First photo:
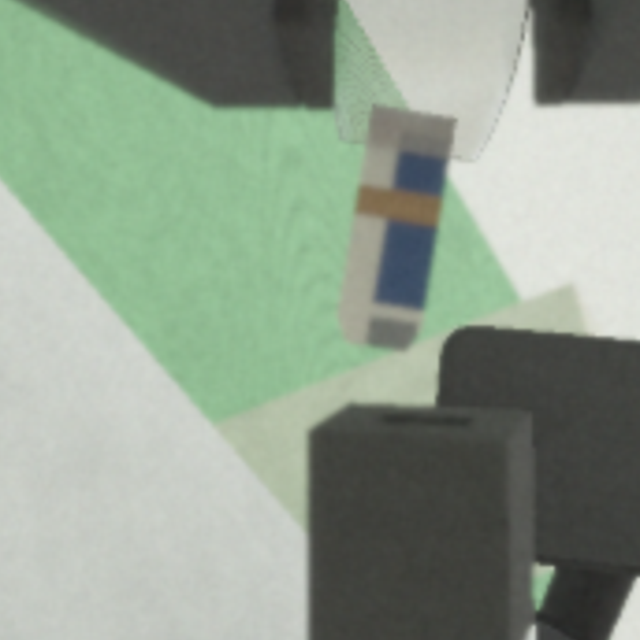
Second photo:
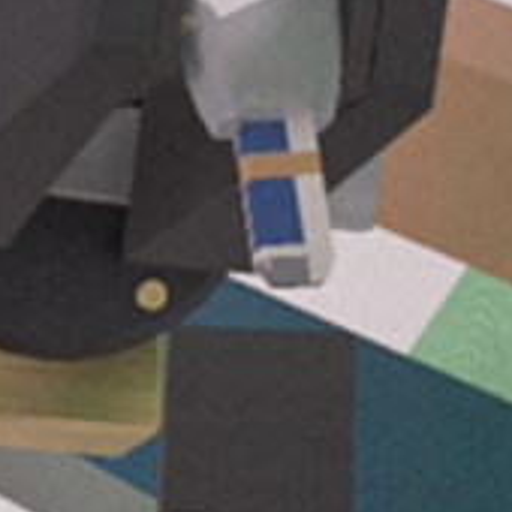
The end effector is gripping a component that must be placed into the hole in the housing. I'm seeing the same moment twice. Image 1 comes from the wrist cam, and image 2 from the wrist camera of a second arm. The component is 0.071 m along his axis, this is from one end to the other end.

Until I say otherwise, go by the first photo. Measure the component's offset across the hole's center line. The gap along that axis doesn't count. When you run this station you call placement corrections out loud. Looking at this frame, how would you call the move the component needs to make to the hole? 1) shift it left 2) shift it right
2

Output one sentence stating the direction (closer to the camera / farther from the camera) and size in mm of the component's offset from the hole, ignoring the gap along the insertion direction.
The component is 1 mm farther from the camera.

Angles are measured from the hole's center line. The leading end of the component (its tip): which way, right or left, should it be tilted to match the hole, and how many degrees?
Right, 9.8°

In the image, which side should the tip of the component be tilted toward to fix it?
Right

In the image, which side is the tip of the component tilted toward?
Left

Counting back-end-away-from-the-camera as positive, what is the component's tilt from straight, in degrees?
-2.1 degrees

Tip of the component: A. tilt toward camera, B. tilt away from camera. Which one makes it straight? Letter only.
A
